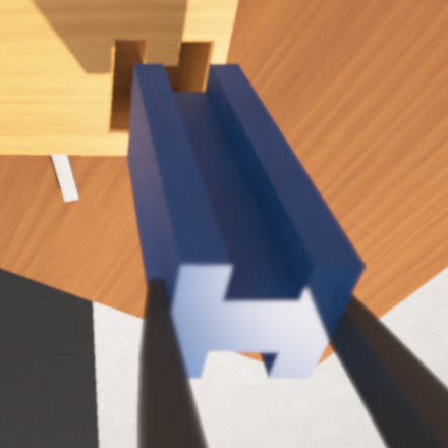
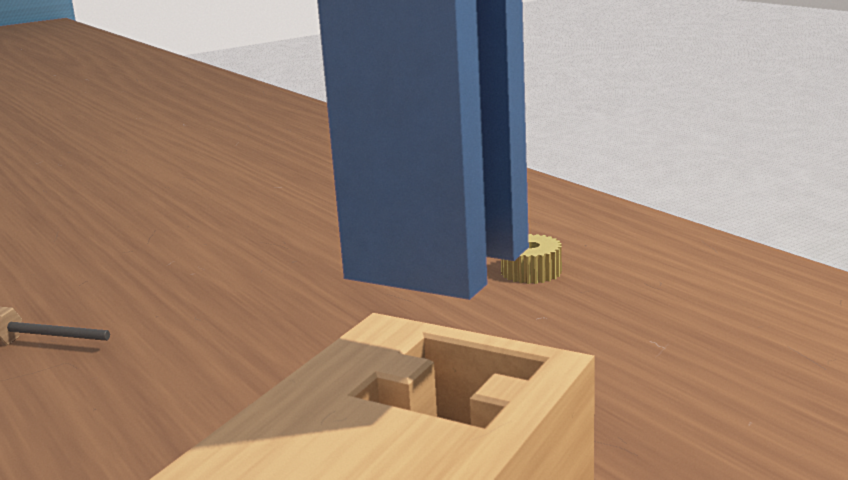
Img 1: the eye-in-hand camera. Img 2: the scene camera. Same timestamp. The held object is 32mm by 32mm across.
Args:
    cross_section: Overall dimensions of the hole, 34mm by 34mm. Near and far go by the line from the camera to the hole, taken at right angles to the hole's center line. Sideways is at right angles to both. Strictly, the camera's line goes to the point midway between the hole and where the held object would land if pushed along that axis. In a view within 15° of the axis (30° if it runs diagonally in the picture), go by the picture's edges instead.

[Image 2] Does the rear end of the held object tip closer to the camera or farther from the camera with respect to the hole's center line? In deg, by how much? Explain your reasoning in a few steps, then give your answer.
If it were straight, the held object would be seen about 68° from end-on
It's seen about 68° from end-on
Its rear end leans 68 - 68 = 0°
Final answer: 0°
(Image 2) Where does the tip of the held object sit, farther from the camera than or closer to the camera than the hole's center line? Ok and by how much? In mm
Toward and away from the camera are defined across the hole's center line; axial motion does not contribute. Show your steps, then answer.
Image 2: tip at (438, 263), hole at (451, 375)
Image 1: tip at (179, 113), hole at (157, 89)
Let g be the gap along the axis, d the offset away from image 2's camera, and s the offset to the right in image 2
s ≈ -1.6 mm
In image 2 it looks 26.2 mm out along the axis: 0.88 g + 0.48 d = 26.2
In image 1 it looks 4.3 mm across the axis (right is positive): 0.99 d + 0.12 s = 4.3
Solving: g = 27.3 mm, d = 4.5 mm
Final answer: farther, 4.5 mm
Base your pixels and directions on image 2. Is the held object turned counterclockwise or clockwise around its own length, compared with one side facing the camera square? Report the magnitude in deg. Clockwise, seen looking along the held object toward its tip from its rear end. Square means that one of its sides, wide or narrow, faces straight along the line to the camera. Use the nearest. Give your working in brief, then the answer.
Across its tip, its midline runs from (379, 254) to (501, 272)
Square to the camera, that would run from (370, 267) to (506, 258)
So it's rolled about 29° clockwise
Final answer: clockwise, 29°
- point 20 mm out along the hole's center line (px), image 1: (164, 113)
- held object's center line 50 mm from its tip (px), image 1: (207, 198)
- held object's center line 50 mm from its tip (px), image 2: (425, 49)
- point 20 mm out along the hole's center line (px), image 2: (447, 299)
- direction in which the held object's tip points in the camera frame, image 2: [0.06, 0.93, 0.35]
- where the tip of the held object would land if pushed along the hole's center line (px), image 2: (444, 367)
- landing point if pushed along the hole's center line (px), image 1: (167, 79)
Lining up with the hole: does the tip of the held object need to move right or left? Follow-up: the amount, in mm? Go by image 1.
left, 4.4 mm
